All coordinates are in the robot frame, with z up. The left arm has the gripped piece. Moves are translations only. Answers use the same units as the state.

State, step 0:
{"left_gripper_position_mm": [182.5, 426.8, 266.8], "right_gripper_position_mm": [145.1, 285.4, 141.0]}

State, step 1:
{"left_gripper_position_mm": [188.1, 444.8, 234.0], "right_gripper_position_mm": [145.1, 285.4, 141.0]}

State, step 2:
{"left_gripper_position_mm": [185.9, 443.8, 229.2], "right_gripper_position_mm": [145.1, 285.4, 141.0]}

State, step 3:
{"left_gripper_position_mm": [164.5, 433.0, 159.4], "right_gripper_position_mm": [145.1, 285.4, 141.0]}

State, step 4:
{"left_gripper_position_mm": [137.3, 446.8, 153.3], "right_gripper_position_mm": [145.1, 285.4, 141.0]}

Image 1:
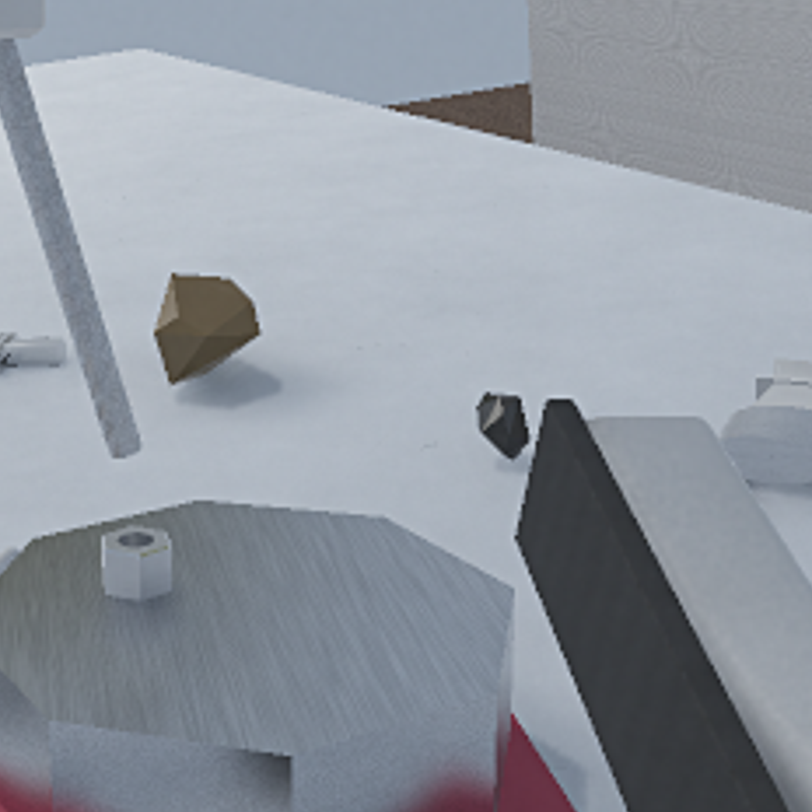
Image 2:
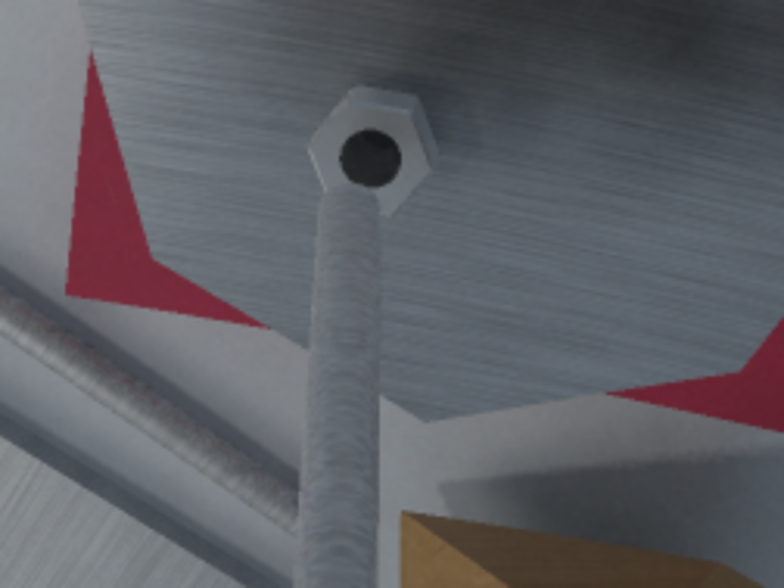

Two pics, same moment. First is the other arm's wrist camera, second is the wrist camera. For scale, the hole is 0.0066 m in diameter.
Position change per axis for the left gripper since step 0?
[-45.2, 20.0, -113.5]
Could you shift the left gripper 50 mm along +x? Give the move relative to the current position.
[50.0, 0.0, 0.0]
